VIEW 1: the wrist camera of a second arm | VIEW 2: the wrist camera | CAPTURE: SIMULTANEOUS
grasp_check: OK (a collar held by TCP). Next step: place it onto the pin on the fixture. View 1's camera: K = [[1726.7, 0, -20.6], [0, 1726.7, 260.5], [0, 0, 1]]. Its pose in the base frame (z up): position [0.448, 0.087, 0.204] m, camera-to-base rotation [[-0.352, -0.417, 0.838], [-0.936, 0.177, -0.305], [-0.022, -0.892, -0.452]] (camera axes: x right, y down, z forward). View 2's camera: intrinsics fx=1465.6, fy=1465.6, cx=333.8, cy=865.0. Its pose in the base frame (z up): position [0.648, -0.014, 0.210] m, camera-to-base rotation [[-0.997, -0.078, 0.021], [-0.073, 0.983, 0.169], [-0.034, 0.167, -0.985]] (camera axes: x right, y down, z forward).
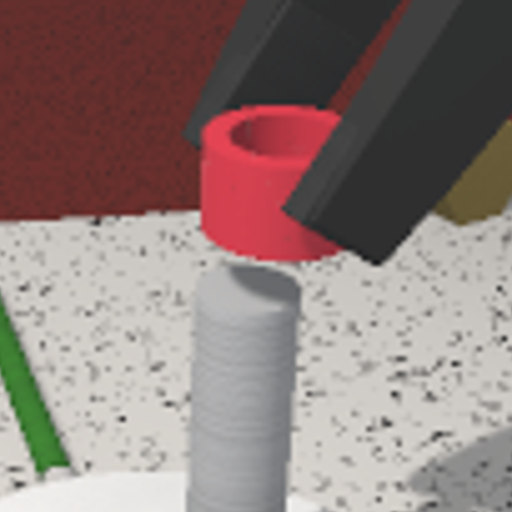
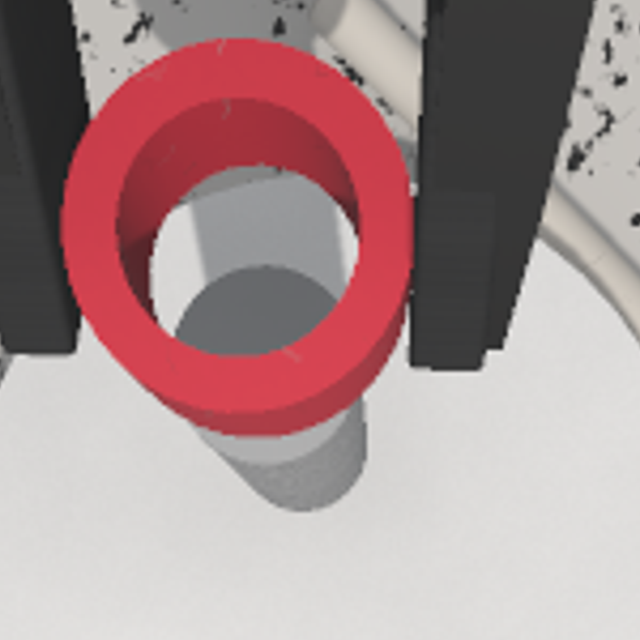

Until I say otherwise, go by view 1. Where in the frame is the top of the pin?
[248, 288]

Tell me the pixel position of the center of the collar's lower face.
[279, 227]

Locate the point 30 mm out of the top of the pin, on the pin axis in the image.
[257, 112]

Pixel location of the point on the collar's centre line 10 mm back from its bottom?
[283, 169]

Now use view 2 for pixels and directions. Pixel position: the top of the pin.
[264, 365]

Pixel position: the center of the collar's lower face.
[256, 279]

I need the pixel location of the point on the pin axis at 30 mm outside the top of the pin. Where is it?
[228, 290]

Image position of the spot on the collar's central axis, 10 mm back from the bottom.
[245, 248]

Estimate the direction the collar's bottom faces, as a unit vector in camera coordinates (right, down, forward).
[0.03, -0.17, 0.99]

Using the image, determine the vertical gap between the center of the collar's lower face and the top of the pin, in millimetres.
10

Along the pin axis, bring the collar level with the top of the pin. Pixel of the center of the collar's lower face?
[266, 304]

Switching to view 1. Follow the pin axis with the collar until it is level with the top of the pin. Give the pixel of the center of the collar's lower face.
[276, 282]

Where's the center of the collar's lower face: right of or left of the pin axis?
Right

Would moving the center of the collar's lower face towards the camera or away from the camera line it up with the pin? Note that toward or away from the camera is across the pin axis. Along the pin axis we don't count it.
Towards

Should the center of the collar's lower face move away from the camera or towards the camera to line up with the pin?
Towards

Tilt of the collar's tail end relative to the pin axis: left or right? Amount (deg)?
0°

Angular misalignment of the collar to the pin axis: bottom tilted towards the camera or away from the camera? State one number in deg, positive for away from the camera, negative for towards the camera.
0
